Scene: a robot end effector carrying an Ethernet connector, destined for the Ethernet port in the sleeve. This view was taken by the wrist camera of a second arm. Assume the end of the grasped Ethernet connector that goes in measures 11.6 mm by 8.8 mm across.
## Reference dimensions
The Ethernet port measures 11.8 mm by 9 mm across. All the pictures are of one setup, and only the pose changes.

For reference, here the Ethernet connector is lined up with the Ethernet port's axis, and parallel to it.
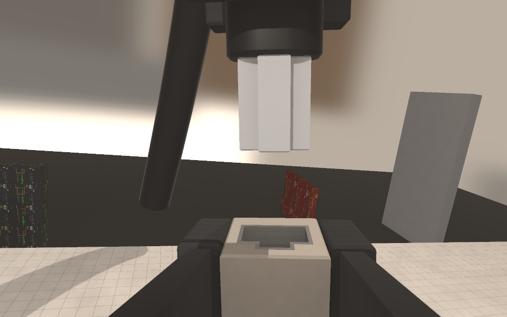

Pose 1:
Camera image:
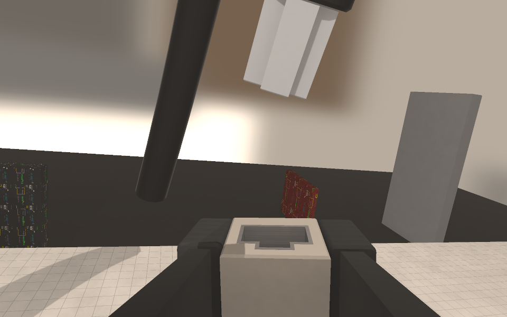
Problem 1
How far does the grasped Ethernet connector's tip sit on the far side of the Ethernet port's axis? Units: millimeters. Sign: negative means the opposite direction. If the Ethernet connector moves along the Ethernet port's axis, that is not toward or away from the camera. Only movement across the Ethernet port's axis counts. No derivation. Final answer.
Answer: 5.0

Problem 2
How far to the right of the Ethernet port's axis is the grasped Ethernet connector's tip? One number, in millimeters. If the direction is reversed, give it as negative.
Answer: 0.2

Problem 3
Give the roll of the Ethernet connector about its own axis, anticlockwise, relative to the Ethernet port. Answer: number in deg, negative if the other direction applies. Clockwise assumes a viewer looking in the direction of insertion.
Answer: 0

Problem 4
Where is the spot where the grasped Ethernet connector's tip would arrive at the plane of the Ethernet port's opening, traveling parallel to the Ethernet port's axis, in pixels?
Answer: (275, 223)

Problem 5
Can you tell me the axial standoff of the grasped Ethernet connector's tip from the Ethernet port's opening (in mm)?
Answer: 27.0

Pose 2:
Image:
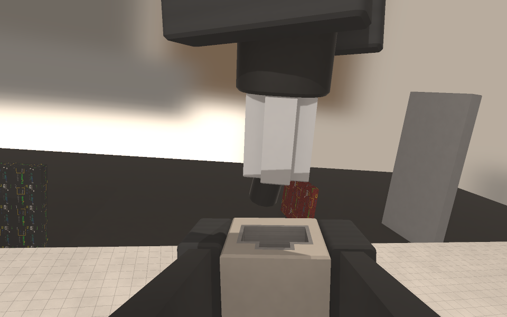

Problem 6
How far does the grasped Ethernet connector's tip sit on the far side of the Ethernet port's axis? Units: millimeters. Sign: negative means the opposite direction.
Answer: 2.5

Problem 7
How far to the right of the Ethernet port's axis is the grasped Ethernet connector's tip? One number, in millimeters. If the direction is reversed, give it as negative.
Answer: 0.3

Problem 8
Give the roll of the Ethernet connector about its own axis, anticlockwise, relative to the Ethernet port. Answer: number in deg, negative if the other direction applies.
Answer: -2

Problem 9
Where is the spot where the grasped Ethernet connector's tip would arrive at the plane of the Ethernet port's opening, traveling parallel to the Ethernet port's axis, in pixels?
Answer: (276, 228)

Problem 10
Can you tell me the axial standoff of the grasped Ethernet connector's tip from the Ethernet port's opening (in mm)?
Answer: 11.0

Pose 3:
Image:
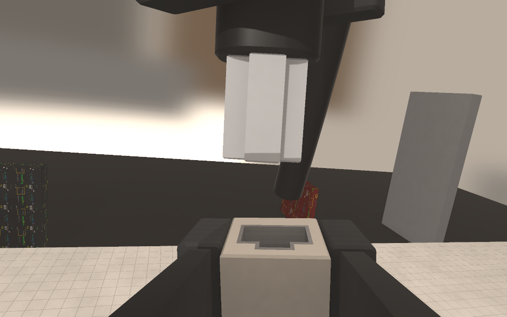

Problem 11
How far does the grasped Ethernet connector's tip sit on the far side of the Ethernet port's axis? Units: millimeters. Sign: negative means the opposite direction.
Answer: -6.1

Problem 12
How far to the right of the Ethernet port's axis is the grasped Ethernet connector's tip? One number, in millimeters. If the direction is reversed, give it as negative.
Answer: -2.2

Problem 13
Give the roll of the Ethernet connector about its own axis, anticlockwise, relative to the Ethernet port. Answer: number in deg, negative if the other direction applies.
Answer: 3

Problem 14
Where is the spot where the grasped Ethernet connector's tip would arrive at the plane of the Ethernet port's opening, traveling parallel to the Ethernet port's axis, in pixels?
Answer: (262, 248)

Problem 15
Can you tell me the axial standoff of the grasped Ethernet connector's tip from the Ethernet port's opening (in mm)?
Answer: 15.3

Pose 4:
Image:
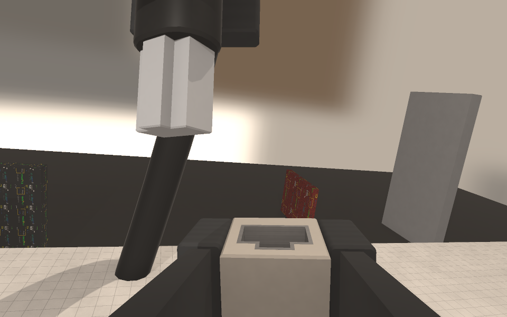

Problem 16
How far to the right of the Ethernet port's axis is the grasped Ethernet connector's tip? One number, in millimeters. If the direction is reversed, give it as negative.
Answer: -17.5

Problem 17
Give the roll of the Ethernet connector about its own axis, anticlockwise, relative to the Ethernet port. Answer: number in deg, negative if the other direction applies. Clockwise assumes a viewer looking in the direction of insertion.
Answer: -26

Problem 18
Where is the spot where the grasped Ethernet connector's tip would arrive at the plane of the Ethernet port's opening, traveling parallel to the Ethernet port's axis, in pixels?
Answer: (179, 235)

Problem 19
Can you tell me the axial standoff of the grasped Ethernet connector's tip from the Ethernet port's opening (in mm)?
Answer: 19.0
